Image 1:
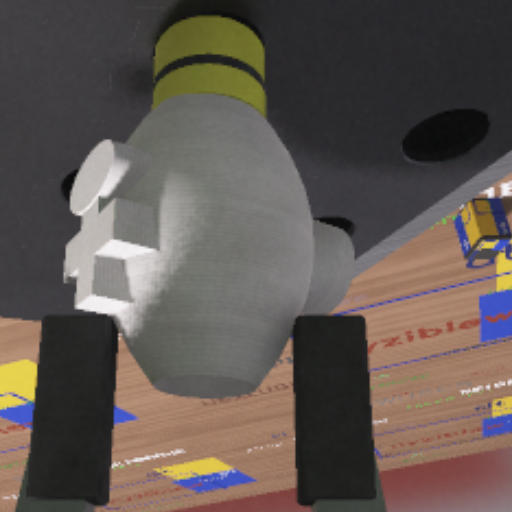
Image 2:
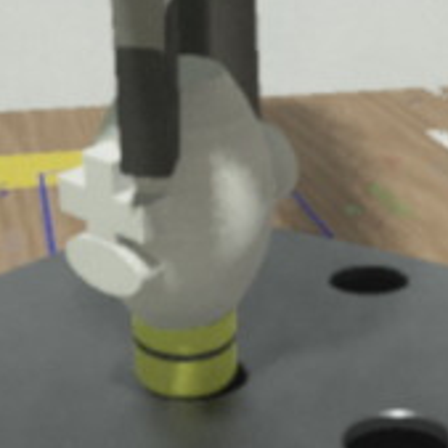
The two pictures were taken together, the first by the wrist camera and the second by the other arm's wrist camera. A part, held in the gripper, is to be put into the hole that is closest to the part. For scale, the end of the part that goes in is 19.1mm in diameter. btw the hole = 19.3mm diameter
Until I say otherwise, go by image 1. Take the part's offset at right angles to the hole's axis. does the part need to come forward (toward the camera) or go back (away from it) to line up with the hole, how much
back, 2.2 mm
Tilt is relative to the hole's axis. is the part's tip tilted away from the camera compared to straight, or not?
no
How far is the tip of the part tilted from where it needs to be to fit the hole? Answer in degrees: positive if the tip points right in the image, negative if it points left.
+8°
